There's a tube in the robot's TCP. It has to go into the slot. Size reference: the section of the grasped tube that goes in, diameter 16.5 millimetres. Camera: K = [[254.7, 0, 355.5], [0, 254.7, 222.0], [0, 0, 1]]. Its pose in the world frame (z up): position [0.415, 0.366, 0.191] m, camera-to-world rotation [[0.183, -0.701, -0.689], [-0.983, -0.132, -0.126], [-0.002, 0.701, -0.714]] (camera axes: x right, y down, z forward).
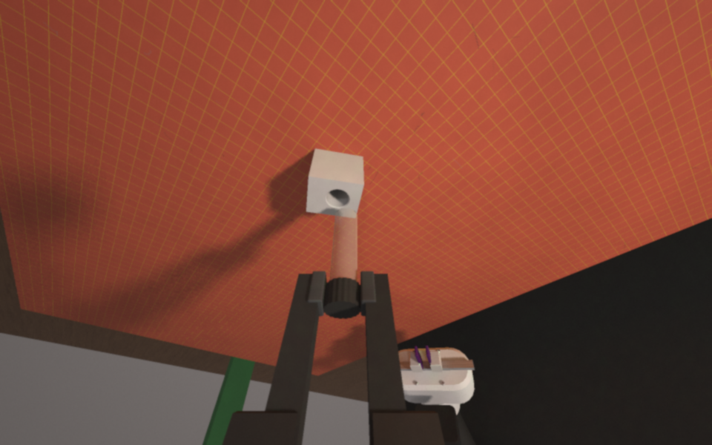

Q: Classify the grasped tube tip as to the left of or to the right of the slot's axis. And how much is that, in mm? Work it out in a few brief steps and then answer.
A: Leading end at (346, 215), slot at (337, 199)
Gap along the axis ≈ 10.2 mm
Pushed straight in, it lands at (346, 206)
Its miss has a component of 9.4 px right
Scale that way ≈ 1.3 px/mm
Offset = 9.4 / 1.3 = 7.2 mm
=> right, 7.2 mm
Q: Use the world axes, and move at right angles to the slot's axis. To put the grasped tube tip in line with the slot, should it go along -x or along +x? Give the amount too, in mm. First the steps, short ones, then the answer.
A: Move right ≈ -7.3 mm, along [0.10, -1.00, 0.00]
Move to the far side ≈ -6.8 mm, along [-1.00, -0.10, 0.00]
x: -7.3 × 0.1 + -6.8 × -1.0 = 6.1 mm
=> +x, 6.1 mm
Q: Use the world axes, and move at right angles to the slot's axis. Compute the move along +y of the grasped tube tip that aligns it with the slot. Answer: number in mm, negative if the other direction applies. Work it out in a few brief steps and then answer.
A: Move right ≈ -7.3 mm, along [0.10, -1.00, 0.00]
Move to the far side ≈ -6.8 mm, along [-1.00, -0.10, 0.00]
y: -7.3 × -1.0 + -6.8 × -0.1 = 8.0 mm
=> +8.0
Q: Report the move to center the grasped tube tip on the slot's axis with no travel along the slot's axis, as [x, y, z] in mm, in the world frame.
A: [6.0, 7.9, 0.0]
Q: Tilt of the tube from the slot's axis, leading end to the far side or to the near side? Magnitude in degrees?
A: 0 degrees
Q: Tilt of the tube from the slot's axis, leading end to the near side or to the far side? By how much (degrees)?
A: 0 degrees
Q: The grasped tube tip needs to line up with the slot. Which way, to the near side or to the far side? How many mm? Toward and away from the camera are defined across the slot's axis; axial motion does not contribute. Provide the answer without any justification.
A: near side, 6.8 mm
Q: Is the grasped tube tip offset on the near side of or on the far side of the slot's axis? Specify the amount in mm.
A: far side, 6.8 mm
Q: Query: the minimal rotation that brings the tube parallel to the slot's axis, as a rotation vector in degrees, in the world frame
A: [0, 0, 0]
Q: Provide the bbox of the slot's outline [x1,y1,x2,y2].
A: [326, 190, 348, 207]
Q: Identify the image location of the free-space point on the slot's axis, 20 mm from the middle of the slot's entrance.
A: (336, 217)
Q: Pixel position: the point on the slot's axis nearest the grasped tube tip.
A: (336, 207)
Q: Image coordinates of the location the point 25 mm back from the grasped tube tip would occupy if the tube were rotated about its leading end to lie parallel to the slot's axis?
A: (345, 240)
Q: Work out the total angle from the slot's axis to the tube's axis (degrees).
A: 0 degrees
